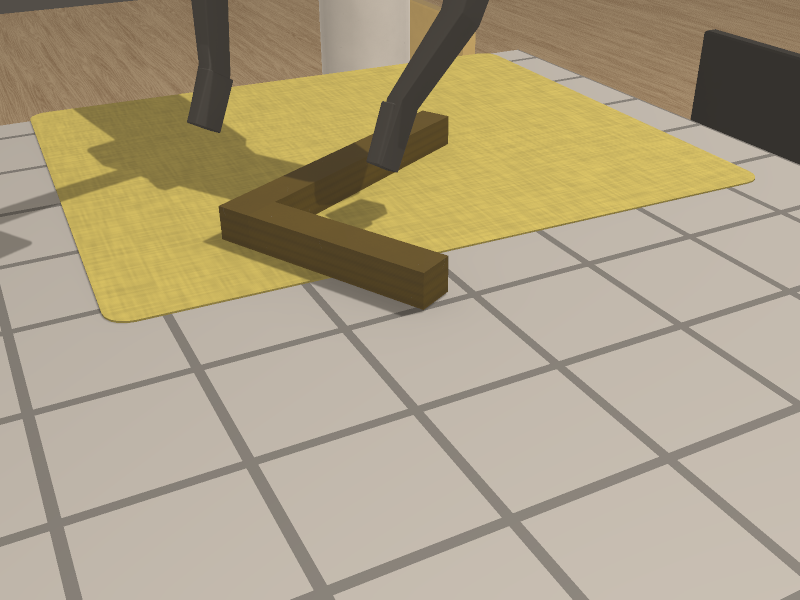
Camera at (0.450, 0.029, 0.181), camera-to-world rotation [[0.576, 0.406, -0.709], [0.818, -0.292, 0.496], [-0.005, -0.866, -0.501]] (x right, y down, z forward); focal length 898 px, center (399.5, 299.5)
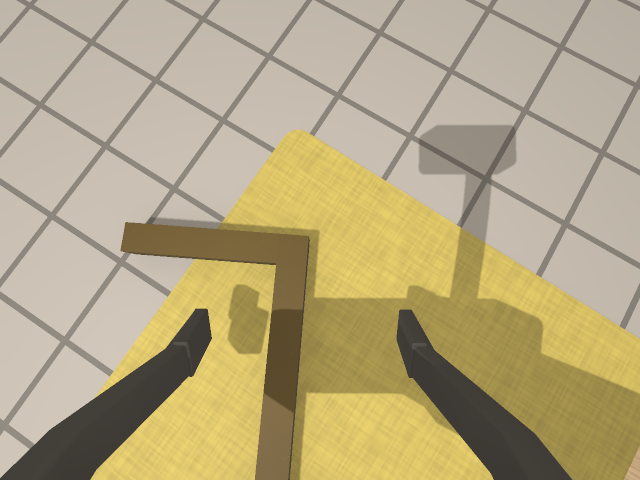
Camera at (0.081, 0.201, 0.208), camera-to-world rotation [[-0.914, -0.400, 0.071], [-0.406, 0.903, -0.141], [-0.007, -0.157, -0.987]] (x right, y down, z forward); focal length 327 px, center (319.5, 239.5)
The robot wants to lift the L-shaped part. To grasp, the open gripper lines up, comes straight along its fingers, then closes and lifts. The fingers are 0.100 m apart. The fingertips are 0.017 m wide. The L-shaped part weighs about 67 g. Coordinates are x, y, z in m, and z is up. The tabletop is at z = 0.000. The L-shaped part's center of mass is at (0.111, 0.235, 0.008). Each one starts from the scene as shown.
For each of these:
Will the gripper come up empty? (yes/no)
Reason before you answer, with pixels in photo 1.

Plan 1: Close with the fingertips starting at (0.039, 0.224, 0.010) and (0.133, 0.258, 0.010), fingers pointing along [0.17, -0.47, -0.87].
Open fingertips: (255, 155) and (411, 198)
Their height above the table: 0.010 m
Way in: clear.
The fingers overlap it by 0.013 m from their tips.
Width at the pads: 0.017 m
Once gripped, the pads press on it head-on.
Weight: about 67 g
Center of mass: (346, 197)
The pads can hold that.
Answer: no

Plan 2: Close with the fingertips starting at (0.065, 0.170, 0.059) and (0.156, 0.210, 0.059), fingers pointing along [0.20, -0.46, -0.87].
Open fingertips: (163, 94) and (348, 132)
Their height above the table: 0.059 m
Way in: clear.
Between the pads: nothing. They close 0.045 m short of it.
Answer: yes

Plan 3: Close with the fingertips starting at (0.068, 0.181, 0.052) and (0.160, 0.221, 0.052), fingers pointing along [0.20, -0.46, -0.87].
Open fingertips: (192, 106) and (377, 144)
Their height above the table: 0.052 m
Way in: clear.
Between the pads: nothing. They close 0.036 m short of it.
Answer: yes

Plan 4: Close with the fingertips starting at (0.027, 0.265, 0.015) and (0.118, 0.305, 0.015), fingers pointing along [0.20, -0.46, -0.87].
Open fingertips: (310, 124) and (470, 157)
Their height above the table: 0.015 m
Way in: clear.
The fingers overlap it by 0.007 m from their tips.
Width at the pads: 0.018 m
Once gripped, the pads press on it about 5° from head-on.
Weight: about 67 g
Center of mass: (346, 197)
The pads can hold that.
Answer: no

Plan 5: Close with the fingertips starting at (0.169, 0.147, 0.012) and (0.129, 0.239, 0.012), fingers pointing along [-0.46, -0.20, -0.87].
Open fingertips: (231, 291) and (373, 200)
Their height above the table: 0.012 m
Way in: clear.
The fingers overlap it by 0.010 m from their tips.
Width at the pads: 0.018 m
Once gripped, the pads press on it head-on.
Weight: about 67 g
Center of mass: (346, 197)
The pads can hold that.
Answer: no

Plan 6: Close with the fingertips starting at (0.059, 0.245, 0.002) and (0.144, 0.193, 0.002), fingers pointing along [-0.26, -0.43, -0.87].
Open fingertips: (310, 171) and (305, 258)
Their height above the table: 0.002 m
Way in: a finger hits the L-shaped part at (347, 229).
Answer: yes
